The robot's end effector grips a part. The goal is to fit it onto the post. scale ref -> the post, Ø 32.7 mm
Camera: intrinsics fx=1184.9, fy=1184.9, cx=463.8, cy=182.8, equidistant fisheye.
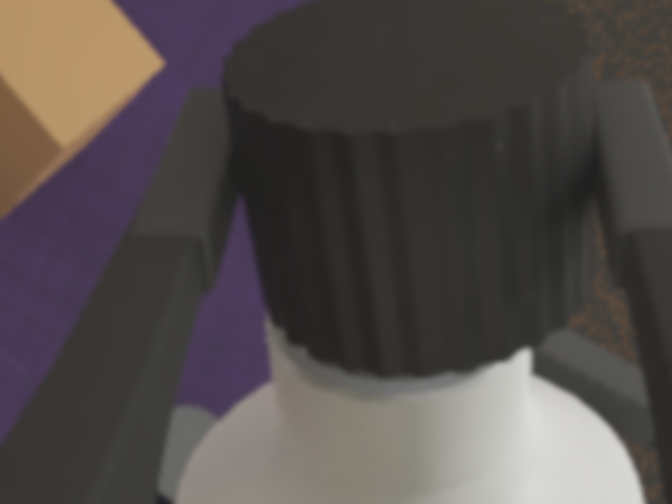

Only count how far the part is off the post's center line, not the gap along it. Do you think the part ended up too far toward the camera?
Yes
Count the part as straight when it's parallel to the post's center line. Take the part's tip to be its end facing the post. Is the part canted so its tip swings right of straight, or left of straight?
Right
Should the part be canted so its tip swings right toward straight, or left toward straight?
Left
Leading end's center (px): [428, 271]
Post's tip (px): [398, 311]
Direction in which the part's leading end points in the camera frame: [0.07, 0.86, 0.51]
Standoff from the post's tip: 8 mm
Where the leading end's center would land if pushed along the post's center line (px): [429, 322]
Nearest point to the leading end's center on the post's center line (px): [395, 260]
